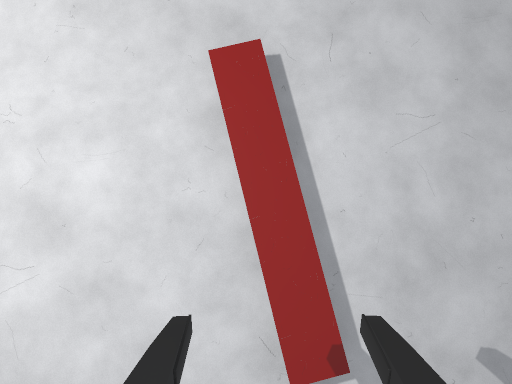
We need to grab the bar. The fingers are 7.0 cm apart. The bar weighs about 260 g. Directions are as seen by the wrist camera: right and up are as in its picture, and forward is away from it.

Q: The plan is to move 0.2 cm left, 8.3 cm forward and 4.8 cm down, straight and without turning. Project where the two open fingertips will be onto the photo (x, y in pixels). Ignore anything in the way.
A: (212, 345) and (318, 345)

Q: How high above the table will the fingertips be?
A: 4.1 cm

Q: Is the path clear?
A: Yes

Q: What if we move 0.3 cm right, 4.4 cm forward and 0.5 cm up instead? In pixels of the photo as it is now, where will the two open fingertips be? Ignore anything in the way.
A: (212, 282) and (340, 282)

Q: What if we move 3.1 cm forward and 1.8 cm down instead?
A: (203, 334) and (341, 334)
